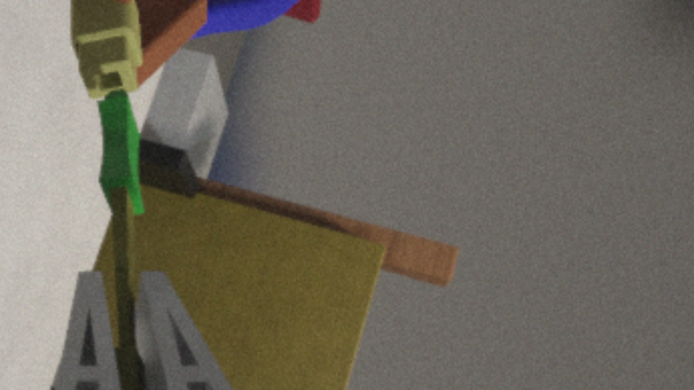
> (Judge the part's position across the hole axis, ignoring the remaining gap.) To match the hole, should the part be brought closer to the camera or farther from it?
Farther

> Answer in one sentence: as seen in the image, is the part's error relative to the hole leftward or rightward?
Its error is rightward.

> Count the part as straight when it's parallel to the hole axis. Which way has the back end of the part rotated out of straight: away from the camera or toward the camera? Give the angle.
Toward the camera, 2°

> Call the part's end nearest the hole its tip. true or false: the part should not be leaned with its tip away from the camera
true
